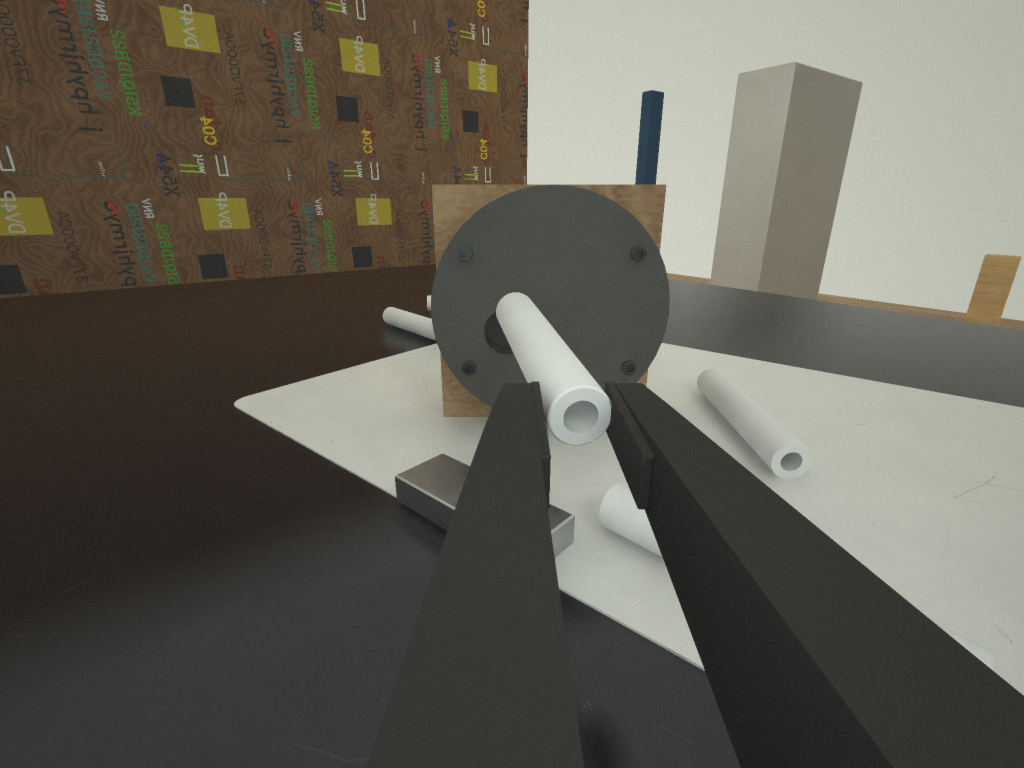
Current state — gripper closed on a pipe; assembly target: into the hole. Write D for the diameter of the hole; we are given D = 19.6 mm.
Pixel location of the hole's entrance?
(507, 332)

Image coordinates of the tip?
(515, 311)

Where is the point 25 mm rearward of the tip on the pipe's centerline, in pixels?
(526, 329)

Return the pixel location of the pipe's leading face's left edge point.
(496, 312)

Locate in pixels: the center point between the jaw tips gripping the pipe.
(571, 402)

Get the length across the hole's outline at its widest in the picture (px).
46

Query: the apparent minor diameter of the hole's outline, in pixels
45

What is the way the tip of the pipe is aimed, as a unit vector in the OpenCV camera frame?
[-0.15, -0.39, 0.91]

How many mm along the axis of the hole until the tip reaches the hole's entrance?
Can't tell exactly when looking along the axis: probably 0 to 19 mm. A look from the side would settle it.

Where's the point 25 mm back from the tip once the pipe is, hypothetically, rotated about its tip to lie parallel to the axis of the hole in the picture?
(515, 326)

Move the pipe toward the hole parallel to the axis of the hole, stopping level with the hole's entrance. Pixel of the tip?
(515, 305)

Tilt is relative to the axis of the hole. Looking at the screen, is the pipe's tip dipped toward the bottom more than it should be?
No

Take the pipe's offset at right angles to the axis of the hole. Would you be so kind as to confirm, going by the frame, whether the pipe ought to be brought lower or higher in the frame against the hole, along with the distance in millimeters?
Lower, 11.6 mm

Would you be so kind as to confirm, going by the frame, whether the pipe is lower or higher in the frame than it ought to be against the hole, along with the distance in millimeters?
Higher, 11.6 mm

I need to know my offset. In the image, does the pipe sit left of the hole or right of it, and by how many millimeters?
Right of it, 3.3 mm

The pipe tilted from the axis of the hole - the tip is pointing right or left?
left

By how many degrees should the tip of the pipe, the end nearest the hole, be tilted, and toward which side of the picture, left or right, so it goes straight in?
9° to the right
